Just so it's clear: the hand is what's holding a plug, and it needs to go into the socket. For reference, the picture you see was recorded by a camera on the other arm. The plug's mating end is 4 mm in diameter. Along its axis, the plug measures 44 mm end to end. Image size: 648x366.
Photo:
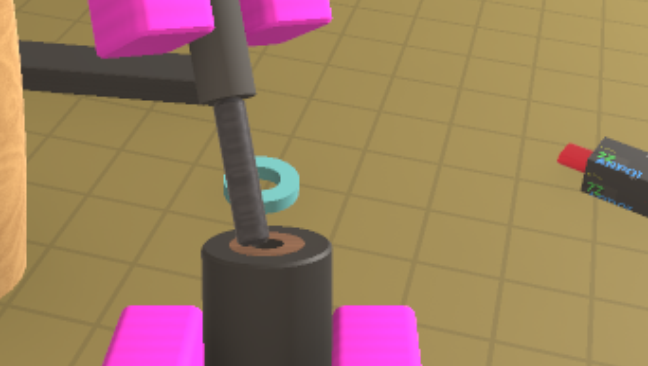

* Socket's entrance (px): (267, 244)
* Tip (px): (254, 244)
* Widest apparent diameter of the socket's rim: 34 px
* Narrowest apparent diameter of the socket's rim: 11 px
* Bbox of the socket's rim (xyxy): [249, 238, 284, 249]
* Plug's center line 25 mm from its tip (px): (218, 44)
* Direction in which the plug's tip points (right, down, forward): [0.19, 0.98, -0.11]
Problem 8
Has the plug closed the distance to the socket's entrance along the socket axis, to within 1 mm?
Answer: Yes
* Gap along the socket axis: 0.6 mm
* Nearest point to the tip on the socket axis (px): (266, 239)
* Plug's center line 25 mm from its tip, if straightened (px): (251, 40)
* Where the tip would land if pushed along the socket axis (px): (254, 249)
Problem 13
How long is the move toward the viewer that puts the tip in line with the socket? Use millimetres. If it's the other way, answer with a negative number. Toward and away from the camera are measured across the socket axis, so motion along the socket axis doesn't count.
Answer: -2.0
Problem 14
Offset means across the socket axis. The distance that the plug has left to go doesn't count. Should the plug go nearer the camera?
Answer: No
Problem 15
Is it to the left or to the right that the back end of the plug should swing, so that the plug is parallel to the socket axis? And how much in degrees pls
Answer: Right, 10°
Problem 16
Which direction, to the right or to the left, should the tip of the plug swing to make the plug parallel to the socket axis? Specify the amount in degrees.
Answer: Left, 10°
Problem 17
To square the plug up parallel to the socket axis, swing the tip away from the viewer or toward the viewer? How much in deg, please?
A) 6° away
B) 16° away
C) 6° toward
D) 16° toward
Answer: B
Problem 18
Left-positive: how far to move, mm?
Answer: -1.5 mm
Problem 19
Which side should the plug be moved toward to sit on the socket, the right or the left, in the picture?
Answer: right
